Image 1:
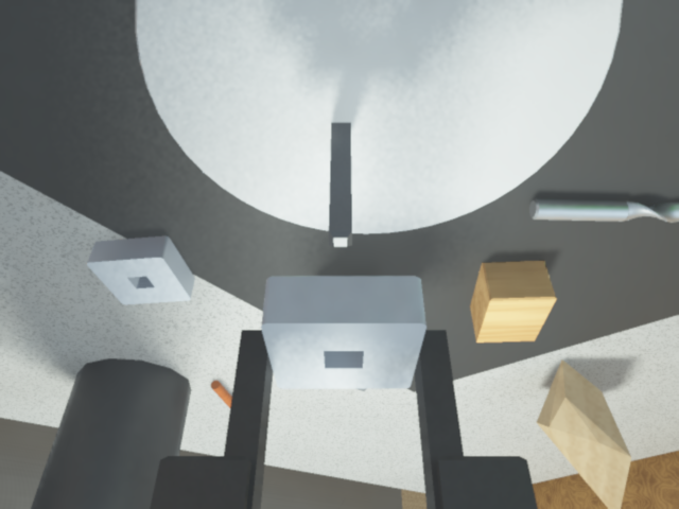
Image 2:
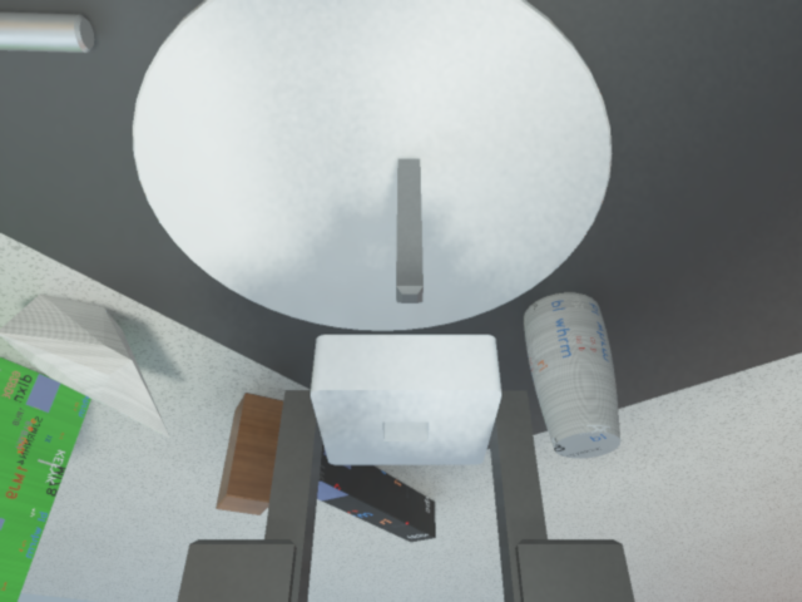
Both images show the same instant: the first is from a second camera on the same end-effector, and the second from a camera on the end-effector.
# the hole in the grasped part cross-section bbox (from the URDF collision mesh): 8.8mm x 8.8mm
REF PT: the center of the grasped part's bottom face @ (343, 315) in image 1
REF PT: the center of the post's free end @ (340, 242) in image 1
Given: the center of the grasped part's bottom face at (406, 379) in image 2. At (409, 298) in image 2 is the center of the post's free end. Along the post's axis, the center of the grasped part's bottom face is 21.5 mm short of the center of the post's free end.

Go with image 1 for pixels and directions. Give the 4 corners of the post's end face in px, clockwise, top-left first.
(333, 237), (347, 237), (347, 246), (334, 246)
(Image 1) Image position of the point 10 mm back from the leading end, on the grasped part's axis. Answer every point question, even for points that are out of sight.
(343, 353)
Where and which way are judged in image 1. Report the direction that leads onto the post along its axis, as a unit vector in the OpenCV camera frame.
[0.00, -0.80, 0.60]
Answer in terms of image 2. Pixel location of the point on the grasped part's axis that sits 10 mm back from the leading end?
(406, 424)
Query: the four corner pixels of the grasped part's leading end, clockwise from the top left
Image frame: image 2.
(315, 334), (496, 334), (478, 415), (333, 415)
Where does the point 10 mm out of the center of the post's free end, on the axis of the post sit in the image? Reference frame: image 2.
(409, 335)
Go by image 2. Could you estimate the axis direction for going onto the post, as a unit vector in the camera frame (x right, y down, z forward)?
[0.00, -0.80, 0.60]
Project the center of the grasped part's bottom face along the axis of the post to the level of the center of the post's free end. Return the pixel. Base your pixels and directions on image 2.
(406, 296)
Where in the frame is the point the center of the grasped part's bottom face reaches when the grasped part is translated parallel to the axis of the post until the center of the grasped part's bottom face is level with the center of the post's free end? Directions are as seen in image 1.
(343, 244)
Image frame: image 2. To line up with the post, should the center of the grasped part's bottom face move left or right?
right
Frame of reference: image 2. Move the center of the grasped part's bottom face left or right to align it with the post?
right
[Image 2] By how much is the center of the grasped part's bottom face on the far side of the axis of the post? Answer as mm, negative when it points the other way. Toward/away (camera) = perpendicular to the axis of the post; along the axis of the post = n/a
-0.9
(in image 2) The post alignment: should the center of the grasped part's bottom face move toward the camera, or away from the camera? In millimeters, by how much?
away, 0.9 mm
